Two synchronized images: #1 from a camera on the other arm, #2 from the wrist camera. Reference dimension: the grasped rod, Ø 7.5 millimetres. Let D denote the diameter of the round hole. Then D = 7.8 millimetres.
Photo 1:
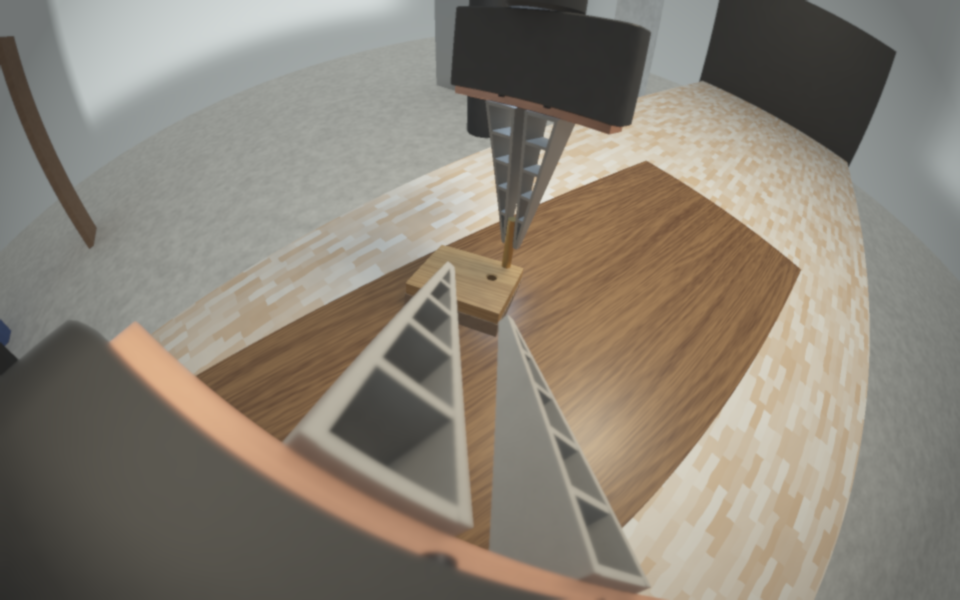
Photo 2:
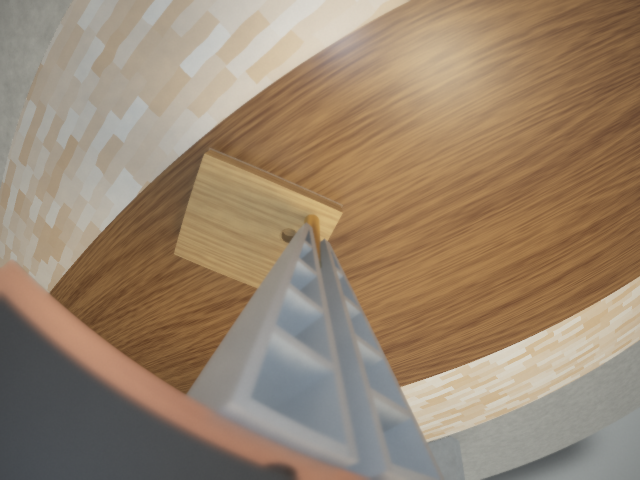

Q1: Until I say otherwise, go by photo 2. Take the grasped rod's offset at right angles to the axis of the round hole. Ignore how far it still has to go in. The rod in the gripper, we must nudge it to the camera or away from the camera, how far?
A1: Away from the camera, 11 mm.

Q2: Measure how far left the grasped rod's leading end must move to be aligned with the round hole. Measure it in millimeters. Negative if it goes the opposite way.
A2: +11
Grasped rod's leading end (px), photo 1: (506,265)
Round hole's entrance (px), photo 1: (491,277)
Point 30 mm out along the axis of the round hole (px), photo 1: (496,243)
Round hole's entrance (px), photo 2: (288,236)
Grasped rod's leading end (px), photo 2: (311,221)
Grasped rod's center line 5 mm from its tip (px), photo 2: (311,225)
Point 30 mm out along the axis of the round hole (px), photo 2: (284,267)
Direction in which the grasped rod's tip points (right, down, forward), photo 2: [-0.01, -0.45, 0.89]
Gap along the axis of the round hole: 4 mm
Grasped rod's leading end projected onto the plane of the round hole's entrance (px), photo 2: (311,218)
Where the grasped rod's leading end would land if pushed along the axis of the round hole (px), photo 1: (505,269)
